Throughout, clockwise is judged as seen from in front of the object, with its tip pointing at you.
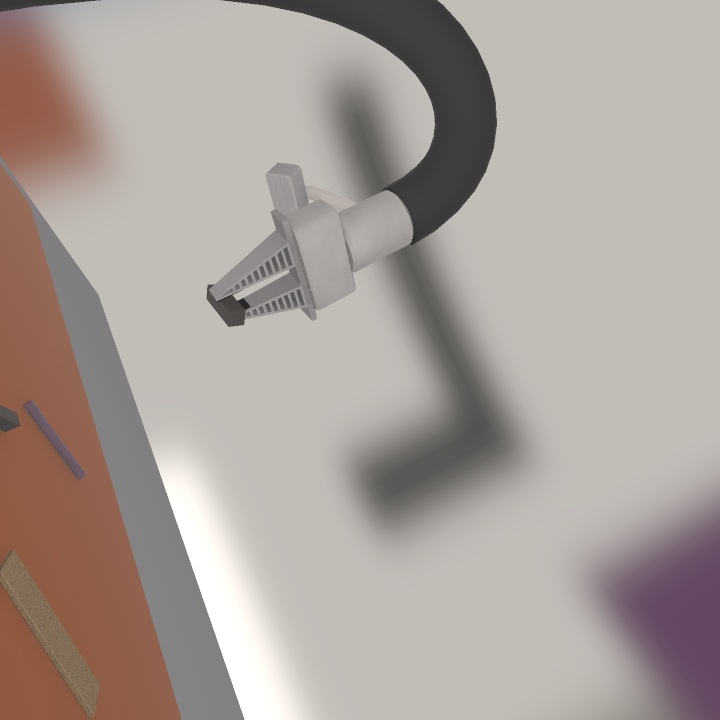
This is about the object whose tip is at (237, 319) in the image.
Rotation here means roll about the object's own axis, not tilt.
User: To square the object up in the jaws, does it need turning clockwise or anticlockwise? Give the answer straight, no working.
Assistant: anticlockwise
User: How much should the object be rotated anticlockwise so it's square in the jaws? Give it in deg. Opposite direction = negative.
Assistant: 25
